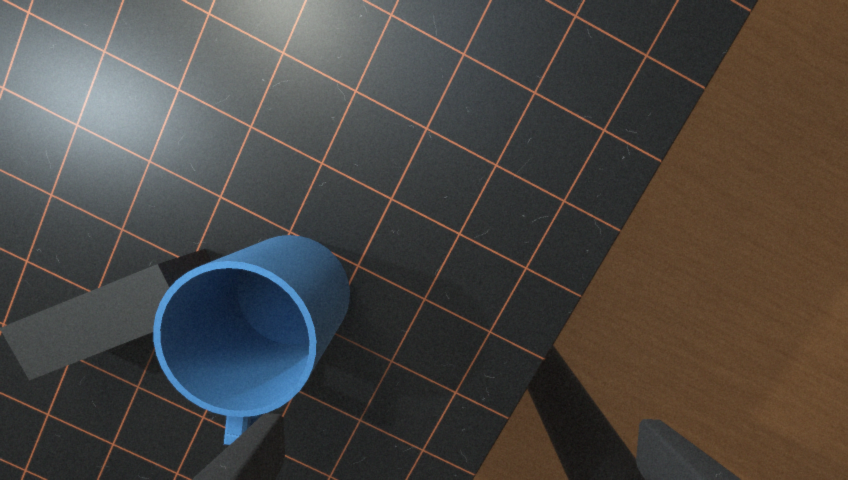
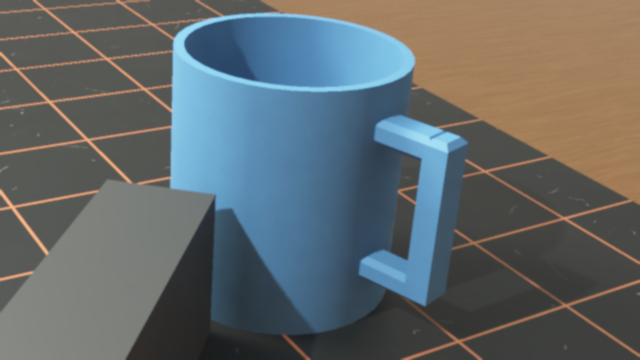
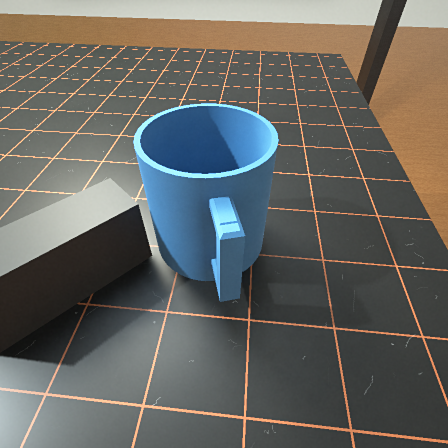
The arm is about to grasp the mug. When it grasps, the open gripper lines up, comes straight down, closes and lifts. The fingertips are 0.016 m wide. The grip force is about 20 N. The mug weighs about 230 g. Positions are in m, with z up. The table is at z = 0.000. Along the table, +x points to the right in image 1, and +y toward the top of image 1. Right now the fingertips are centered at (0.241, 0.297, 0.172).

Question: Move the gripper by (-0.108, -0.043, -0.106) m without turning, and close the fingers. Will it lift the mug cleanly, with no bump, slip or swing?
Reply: Yes

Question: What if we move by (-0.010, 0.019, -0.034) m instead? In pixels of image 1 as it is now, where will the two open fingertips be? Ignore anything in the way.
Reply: (286, 337) and (571, 341)

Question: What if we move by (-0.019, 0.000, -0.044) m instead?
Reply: (274, 370) and (537, 373)

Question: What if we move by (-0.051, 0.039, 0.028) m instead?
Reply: (14, 357) and (487, 363)

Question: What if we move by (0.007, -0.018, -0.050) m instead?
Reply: (342, 402) and (594, 406)

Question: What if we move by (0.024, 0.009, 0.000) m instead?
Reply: (359, 409) and (718, 414)

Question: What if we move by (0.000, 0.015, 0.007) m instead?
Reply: (273, 402) and (653, 408)
